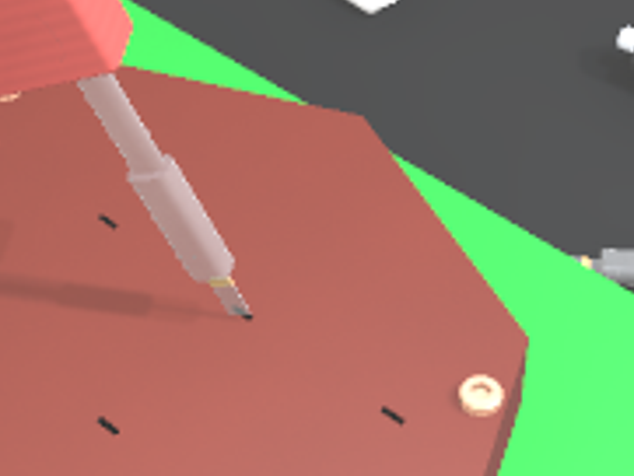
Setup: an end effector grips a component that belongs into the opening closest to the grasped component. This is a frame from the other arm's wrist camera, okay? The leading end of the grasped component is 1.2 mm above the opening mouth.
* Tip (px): [240, 313]
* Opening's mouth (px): [242, 313]
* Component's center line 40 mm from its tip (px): [119, 117]
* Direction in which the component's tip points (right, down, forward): [0.35, 0.65, 0.67]
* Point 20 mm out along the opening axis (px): [233, 220]
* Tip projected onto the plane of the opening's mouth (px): [240, 318]
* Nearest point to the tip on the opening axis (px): [241, 307]
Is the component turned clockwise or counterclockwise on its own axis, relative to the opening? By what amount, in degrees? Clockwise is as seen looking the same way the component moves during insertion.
Can't tell exactly from this view: probably between 11.0 deg counterclockwise and 57.0 deg counterclockwise. A closer look or another angle would help.
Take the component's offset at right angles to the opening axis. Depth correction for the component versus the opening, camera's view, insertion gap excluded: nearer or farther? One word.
farther
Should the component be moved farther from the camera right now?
Yes
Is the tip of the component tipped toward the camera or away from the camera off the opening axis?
Toward
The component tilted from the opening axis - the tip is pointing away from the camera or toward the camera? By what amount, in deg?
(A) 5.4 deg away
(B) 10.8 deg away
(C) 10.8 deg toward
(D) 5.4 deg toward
D
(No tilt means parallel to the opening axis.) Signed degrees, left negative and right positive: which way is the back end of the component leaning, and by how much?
-19.3°
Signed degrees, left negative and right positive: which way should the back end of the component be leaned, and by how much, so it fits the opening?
+19.3°
